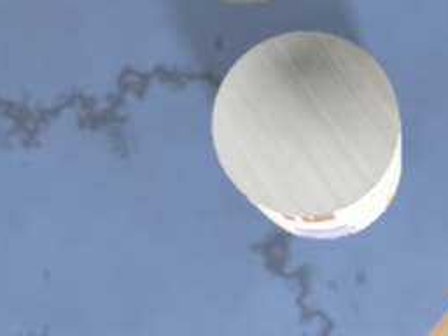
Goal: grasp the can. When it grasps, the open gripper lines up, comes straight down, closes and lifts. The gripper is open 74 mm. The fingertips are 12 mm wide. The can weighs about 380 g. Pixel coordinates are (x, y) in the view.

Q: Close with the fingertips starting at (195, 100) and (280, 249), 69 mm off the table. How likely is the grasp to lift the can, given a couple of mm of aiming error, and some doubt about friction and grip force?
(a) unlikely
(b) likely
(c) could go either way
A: a
